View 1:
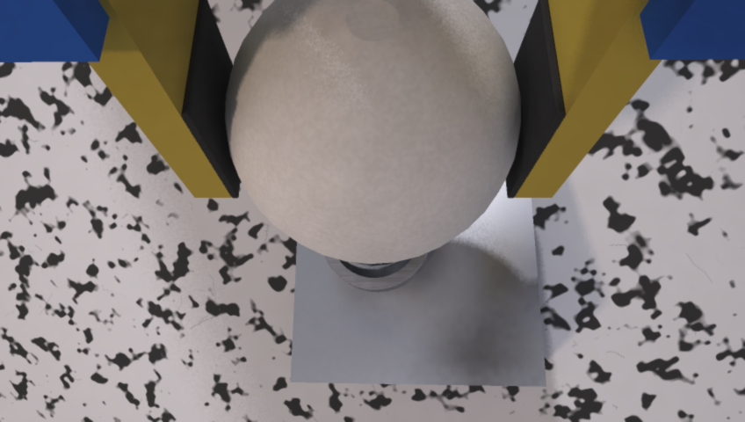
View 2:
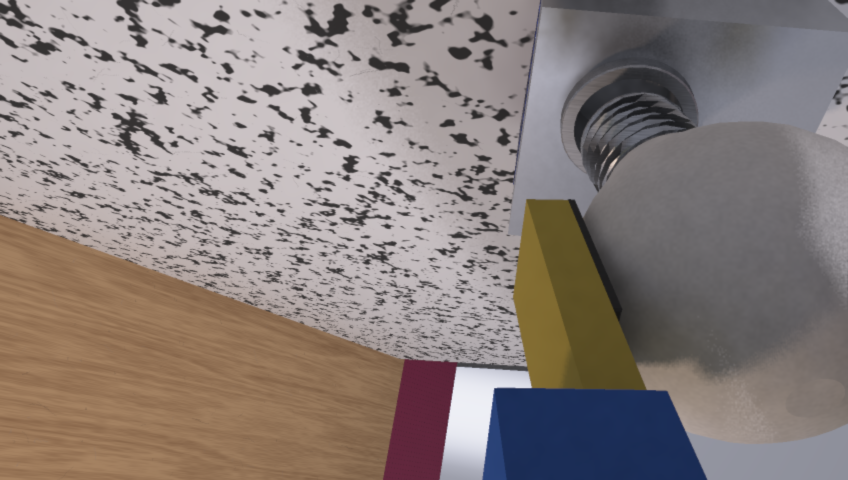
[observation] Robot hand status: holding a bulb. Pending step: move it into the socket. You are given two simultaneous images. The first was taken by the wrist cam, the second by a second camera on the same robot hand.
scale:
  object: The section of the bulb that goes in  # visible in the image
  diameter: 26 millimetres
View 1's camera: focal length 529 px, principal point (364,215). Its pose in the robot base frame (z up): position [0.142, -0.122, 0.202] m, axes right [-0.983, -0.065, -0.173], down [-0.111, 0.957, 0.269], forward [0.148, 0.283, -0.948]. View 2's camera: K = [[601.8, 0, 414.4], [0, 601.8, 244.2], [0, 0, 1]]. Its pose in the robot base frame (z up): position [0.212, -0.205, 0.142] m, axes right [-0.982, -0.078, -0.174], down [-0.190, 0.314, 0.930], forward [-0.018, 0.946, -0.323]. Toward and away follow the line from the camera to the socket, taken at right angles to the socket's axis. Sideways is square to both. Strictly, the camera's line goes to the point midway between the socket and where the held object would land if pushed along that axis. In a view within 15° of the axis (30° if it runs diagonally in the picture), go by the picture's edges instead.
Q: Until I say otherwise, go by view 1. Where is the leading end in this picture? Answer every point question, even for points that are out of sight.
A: (372,227)
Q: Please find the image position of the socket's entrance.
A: (375,233)
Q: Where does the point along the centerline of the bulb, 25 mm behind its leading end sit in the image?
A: (372,191)
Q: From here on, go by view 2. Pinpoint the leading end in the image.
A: (630,139)
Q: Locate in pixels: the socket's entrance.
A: (627,128)
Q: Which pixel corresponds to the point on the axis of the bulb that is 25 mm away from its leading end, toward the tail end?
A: (665,188)
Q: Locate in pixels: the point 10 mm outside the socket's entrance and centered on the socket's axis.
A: (630,148)
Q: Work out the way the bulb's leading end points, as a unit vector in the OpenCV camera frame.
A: [0.01, -0.56, 0.83]
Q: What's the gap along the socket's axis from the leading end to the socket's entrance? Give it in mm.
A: 6 mm
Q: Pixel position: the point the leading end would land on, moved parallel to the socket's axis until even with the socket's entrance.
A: (628,128)
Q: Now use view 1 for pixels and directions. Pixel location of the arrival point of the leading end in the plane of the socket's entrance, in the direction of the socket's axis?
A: (376,232)
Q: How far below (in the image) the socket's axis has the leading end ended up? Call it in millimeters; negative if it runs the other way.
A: 0
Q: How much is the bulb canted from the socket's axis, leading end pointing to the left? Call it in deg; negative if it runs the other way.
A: +10
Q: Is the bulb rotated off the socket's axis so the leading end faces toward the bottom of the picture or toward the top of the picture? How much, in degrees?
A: Down, 5°
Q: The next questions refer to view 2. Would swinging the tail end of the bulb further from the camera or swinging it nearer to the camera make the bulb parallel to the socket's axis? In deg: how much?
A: Further, 1°
